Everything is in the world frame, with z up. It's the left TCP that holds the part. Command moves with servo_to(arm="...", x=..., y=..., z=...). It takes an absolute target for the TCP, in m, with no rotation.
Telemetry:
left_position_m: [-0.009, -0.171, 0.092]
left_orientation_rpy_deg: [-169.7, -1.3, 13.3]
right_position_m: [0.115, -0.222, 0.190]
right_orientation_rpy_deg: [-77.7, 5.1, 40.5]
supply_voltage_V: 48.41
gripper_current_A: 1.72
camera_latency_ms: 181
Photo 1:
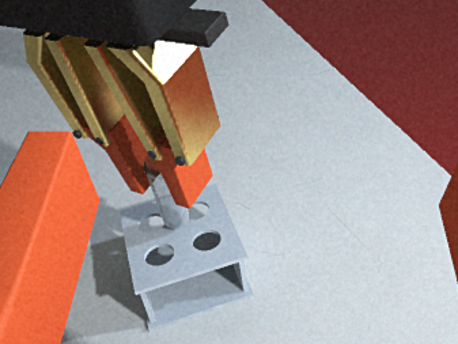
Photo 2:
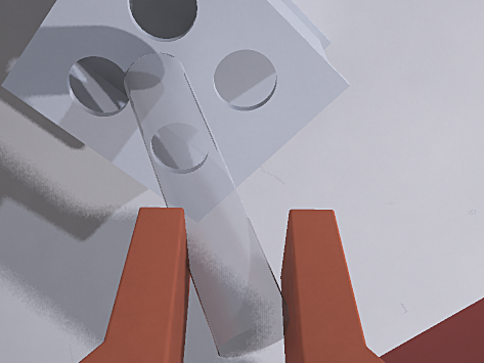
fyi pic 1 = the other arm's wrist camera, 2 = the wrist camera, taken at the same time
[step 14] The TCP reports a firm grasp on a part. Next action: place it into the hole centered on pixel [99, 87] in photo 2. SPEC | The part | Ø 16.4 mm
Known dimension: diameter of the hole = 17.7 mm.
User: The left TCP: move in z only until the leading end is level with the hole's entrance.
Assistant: servo_to(arm="left", x=-0.009, y=-0.171, z=0.086)
